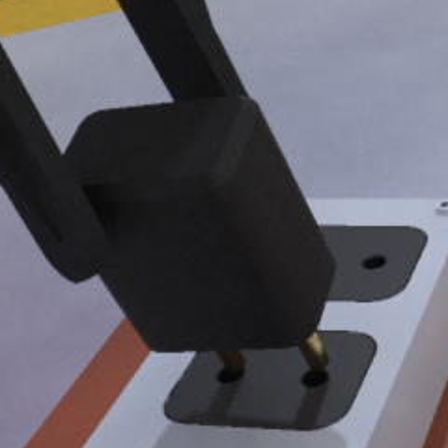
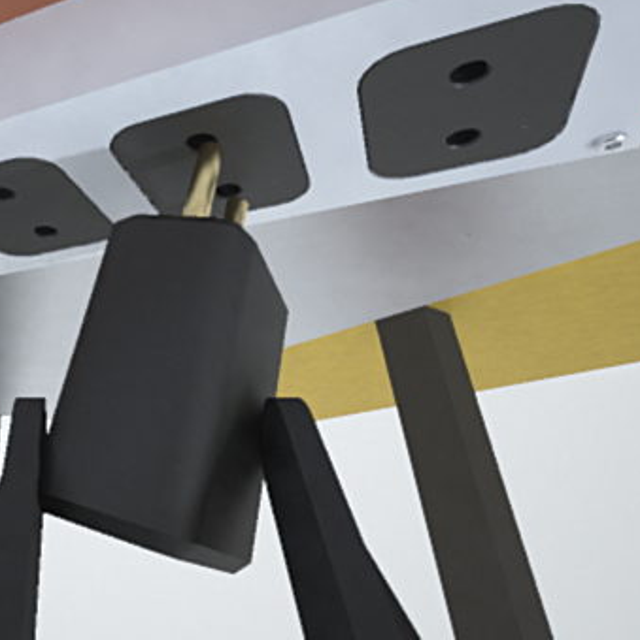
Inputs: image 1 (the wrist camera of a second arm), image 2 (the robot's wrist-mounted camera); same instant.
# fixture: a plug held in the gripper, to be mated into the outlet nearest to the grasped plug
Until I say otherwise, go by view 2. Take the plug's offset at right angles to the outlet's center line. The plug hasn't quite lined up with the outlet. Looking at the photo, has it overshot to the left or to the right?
It has overshot to the right.

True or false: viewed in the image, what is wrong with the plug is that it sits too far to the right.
True

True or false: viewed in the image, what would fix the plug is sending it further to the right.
False

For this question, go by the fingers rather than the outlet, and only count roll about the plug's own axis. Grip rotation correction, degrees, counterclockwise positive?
-26°

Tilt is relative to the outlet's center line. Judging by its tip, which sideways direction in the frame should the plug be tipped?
Left

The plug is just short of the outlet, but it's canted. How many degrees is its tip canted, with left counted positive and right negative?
-17°

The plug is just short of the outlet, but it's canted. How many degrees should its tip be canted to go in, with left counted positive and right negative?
+17°

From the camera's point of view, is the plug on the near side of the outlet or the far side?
The far side.

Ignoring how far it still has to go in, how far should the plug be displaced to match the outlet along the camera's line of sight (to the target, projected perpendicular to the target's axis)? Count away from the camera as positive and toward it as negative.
-0.7 mm
